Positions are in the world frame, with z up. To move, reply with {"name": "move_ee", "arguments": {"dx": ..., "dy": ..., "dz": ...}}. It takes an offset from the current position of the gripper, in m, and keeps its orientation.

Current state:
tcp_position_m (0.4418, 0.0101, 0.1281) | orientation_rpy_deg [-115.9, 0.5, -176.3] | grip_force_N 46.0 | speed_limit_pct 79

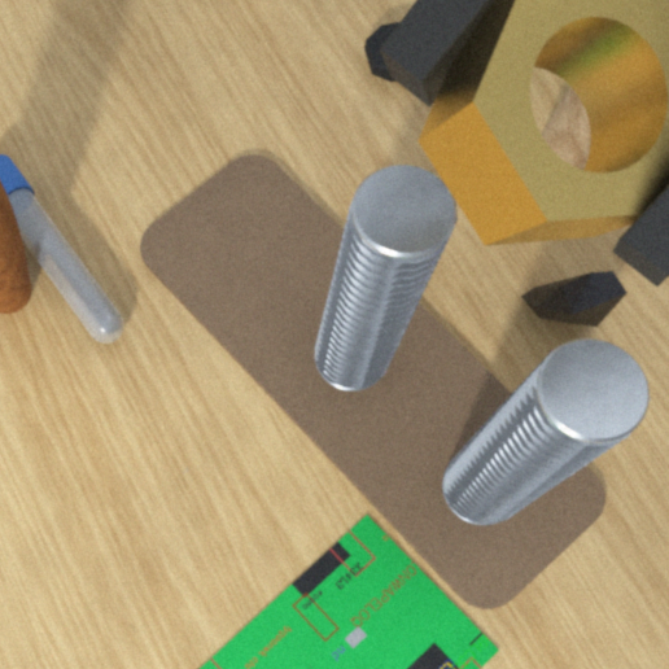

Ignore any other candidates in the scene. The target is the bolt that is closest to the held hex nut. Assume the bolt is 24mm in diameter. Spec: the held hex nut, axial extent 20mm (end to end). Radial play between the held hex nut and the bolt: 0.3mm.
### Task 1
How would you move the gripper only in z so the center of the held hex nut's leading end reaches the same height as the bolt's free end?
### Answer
{"name": "move_ee", "arguments": {"dx": 0.0000, "dy": 0.0000, "dz": -0.0341}}
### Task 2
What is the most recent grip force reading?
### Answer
46.0 N
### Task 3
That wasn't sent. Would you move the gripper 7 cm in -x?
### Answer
{"name": "move_ee", "arguments": {"dx": -0.0700, "dy": 0.0000, "dz": 0.0000}}
